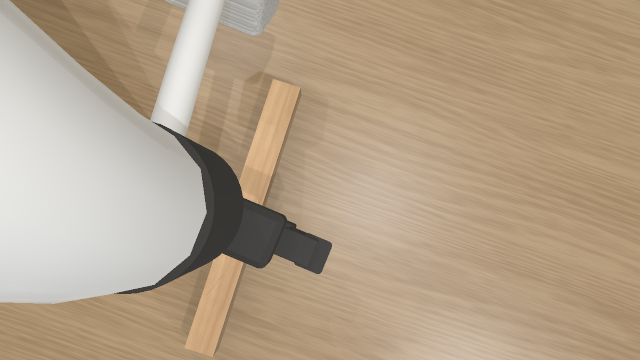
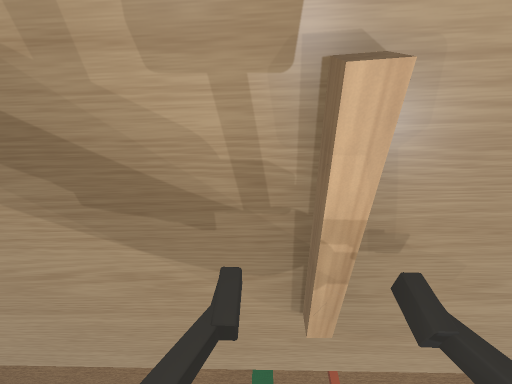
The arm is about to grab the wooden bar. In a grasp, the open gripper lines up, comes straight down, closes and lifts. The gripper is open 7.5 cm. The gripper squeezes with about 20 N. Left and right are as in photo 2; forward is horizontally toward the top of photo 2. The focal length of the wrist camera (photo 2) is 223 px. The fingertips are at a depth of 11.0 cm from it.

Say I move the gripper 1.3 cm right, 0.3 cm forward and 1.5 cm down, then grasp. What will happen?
It's held firmly, and lifts cleanly.

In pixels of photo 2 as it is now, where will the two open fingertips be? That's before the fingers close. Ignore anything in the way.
[268, 249] and [408, 253]

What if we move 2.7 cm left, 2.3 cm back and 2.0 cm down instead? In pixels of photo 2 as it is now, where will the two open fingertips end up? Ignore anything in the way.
[202, 267] and [321, 271]

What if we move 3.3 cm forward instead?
[239, 227] and [424, 233]
